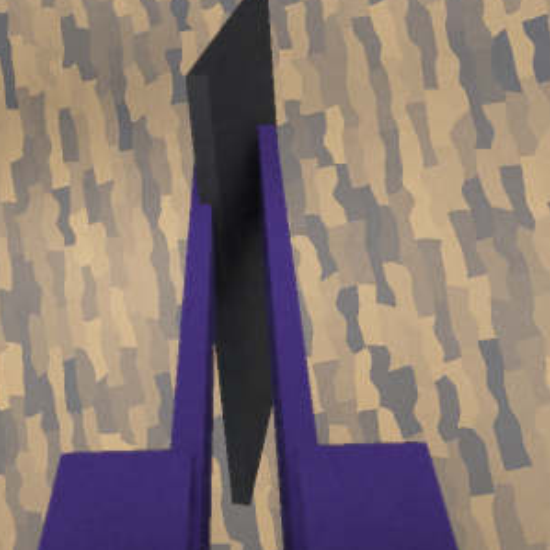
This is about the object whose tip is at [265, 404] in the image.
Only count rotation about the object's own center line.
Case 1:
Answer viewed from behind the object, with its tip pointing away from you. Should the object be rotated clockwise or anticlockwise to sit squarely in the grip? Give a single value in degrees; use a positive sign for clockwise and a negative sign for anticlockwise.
-14
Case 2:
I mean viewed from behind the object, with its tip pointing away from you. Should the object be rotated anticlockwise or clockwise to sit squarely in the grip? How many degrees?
14 degrees anticlockwise
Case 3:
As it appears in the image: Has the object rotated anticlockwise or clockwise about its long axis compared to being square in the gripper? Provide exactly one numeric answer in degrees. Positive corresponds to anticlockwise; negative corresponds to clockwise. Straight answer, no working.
-14
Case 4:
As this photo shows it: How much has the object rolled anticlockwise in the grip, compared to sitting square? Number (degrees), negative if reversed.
-14
